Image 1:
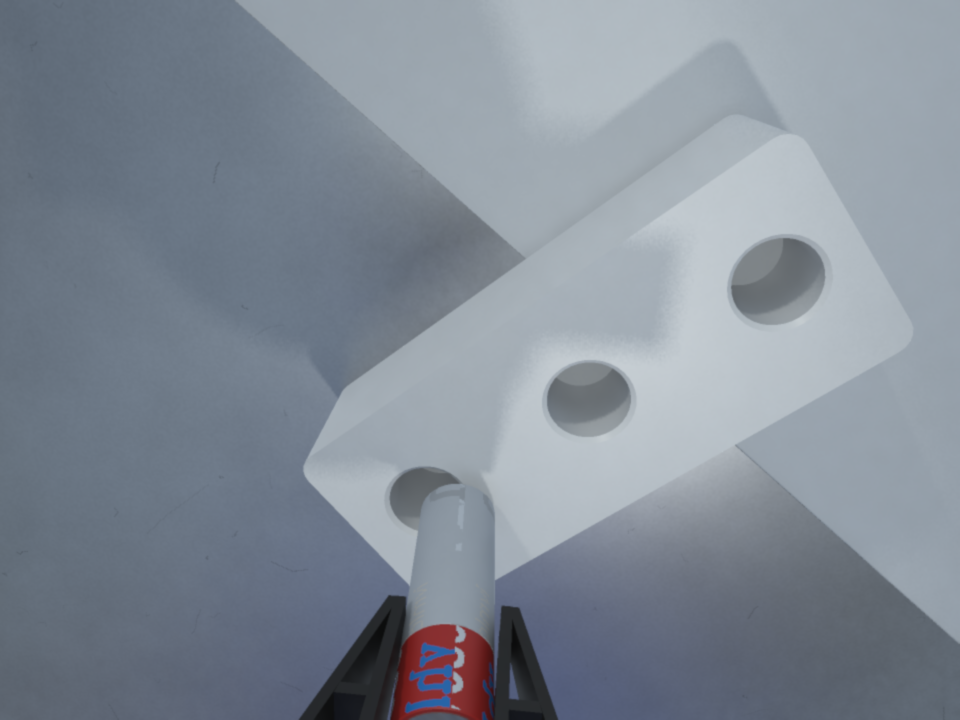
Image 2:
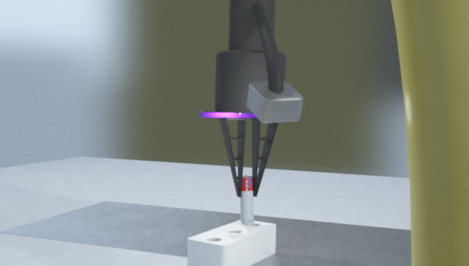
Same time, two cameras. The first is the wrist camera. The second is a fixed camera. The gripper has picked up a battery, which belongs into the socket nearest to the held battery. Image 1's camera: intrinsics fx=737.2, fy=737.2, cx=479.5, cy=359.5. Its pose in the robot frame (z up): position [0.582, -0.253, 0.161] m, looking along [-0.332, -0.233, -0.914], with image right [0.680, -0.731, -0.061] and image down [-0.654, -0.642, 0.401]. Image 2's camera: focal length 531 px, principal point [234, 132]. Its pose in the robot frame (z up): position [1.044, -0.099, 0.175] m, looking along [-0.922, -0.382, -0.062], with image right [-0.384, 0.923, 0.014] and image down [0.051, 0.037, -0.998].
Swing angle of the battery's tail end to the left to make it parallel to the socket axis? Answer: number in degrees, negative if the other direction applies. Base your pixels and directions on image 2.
-3
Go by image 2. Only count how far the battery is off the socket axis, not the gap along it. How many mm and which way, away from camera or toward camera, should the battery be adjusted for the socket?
1.8 mm away from the camera.
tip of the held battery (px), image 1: [457, 513]
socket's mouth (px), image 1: [427, 503]
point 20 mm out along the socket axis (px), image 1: [412, 571]
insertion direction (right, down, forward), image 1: [0.06, -0.40, 0.91]
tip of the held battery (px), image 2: [247, 222]
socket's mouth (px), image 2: [253, 224]
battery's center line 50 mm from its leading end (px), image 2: [246, 176]
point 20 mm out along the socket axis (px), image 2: [253, 206]
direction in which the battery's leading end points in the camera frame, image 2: [0.04, 1.00, 0.05]
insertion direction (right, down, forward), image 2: [-0.01, 1.00, 0.06]
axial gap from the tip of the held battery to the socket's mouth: 2.0 mm
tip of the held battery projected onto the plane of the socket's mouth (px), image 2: [247, 224]
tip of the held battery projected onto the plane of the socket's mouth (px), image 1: [458, 507]
